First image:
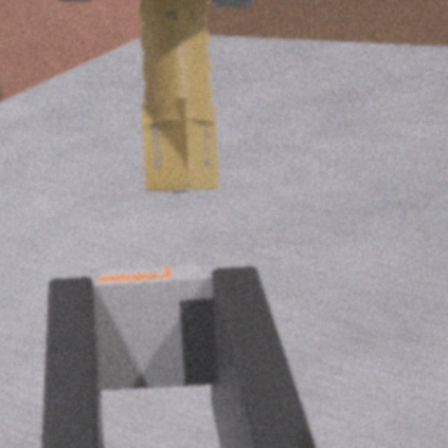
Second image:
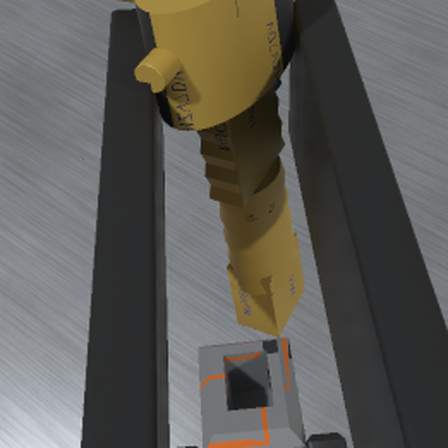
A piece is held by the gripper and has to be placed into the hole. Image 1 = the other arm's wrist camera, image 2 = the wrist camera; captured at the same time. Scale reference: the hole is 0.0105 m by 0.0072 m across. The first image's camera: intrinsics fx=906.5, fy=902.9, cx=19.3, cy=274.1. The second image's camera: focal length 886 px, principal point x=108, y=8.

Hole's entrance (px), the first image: x=149, y=267
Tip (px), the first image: x=183, y=190
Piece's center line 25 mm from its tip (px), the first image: x=174, y=21
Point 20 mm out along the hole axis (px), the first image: x=140, y=128
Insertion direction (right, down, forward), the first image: [0.07, 1.00, 0.00]
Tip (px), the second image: x=272, y=307
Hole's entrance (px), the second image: x=247, y=379
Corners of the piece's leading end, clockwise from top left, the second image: x=265, y=279, x=303, y=291, x=278, y=337, x=239, y=323
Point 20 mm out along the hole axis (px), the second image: x=228, y=292
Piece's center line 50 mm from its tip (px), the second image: x=226, y=45
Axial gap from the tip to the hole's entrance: 11.0 mm
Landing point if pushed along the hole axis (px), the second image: x=280, y=354
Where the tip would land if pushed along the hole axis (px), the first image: x=187, y=264

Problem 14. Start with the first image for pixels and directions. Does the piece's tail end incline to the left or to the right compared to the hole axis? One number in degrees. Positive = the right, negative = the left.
0.6

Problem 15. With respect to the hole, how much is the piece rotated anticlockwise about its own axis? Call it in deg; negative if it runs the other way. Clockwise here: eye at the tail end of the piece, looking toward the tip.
-30.8

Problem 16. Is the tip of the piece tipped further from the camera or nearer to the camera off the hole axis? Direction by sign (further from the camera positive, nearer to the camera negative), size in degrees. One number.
0.5

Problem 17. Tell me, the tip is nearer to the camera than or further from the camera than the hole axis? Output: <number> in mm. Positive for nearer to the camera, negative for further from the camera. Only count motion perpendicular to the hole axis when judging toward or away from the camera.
-4.5

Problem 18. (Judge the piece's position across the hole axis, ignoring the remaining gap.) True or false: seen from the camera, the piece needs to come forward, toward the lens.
True

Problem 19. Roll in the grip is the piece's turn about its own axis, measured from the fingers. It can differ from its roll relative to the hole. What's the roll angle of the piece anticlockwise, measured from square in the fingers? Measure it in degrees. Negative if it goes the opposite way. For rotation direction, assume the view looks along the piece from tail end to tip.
-30.8

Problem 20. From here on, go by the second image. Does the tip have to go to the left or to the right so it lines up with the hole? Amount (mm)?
Left, 6.1 mm
